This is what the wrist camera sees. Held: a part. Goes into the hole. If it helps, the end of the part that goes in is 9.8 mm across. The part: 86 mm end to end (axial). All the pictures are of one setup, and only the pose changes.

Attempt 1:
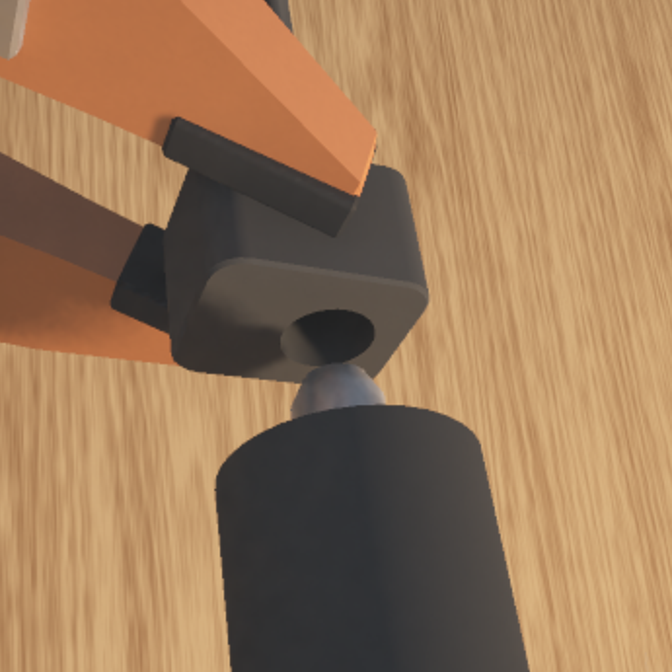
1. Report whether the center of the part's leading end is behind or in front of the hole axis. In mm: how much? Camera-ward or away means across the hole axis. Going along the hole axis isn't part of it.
0 mm

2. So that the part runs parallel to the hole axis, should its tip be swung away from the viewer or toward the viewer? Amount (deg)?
0°
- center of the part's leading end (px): [334, 381]
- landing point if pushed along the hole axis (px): [327, 338]
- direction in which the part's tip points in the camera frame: [-0.11, -0.89, 0.45]

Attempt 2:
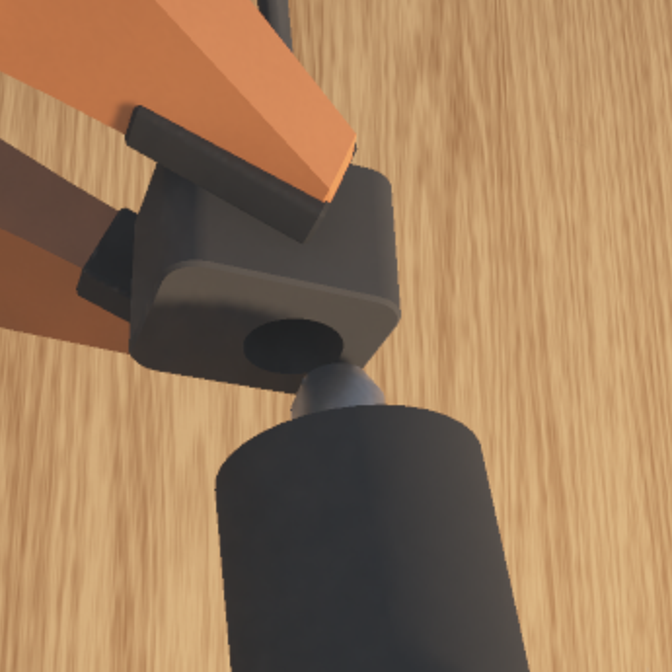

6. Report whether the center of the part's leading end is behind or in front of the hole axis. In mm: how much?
behind, 5 mm

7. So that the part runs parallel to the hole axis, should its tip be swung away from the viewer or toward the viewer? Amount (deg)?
toward, 2°
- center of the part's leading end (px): [334, 381]
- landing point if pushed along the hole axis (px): [333, 370]
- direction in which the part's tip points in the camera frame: [-0.11, -0.89, 0.45]

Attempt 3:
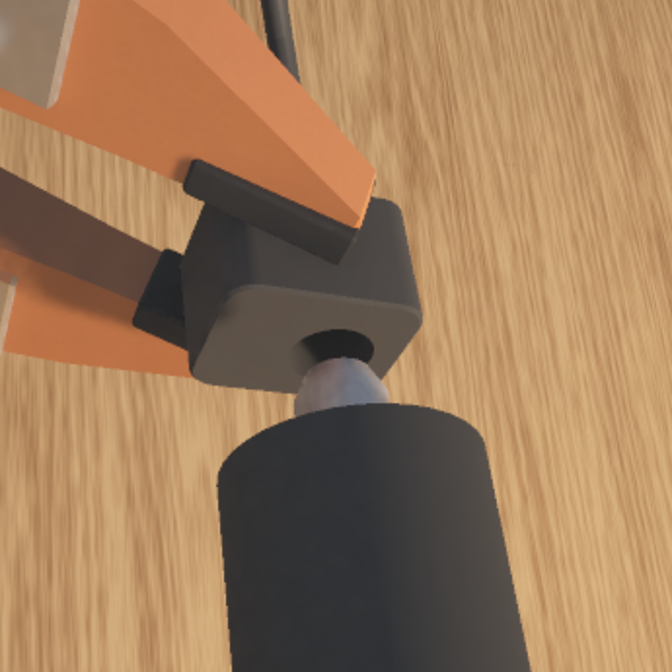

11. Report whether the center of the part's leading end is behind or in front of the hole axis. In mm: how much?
in front, 12 mm

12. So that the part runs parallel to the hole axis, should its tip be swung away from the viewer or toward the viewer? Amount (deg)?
away, 1°
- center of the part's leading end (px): [337, 376]
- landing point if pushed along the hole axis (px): [324, 293]
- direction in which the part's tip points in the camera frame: [-0.10, -0.90, 0.43]

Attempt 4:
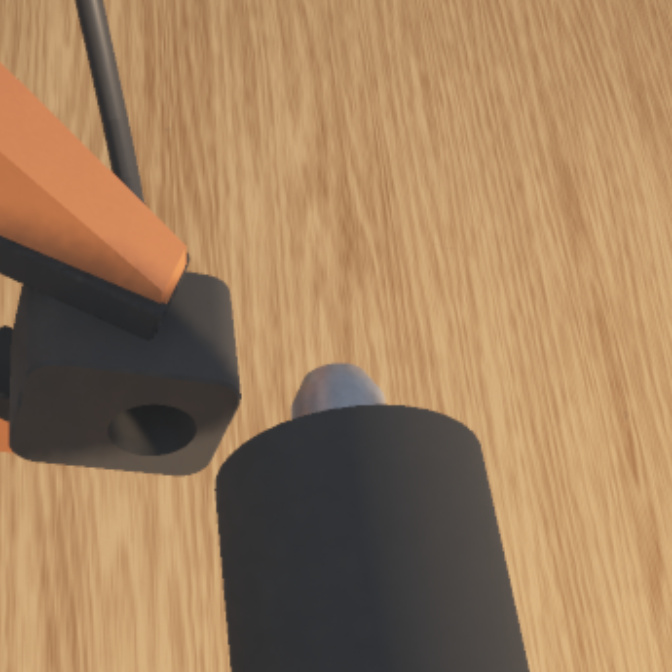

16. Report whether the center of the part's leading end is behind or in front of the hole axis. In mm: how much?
in front, 13 mm

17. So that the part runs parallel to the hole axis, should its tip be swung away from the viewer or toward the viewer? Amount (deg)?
away, 4°
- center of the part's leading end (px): [334, 381]
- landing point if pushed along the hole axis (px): [328, 343]
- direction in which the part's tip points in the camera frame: [-0.11, -0.89, 0.45]

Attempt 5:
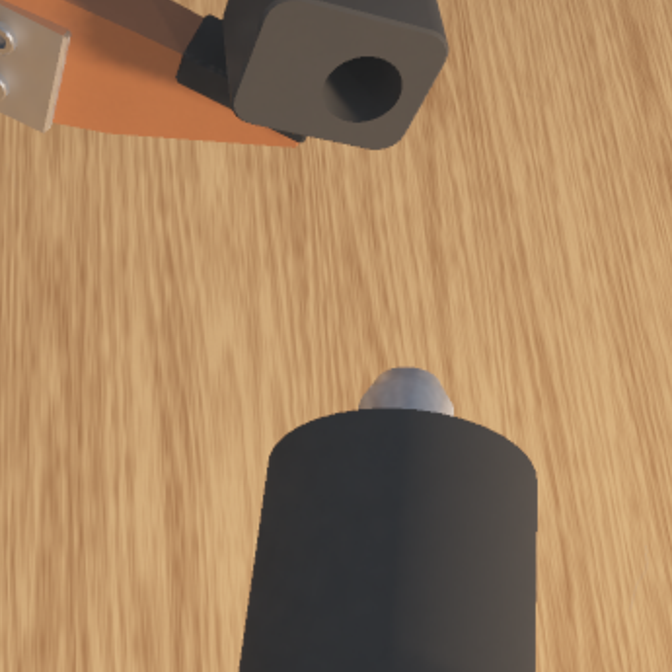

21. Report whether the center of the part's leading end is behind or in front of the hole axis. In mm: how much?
in front, 2 mm
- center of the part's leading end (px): [407, 385]
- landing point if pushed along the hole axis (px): [352, 79]
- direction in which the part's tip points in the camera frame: [0.11, -0.88, 0.45]
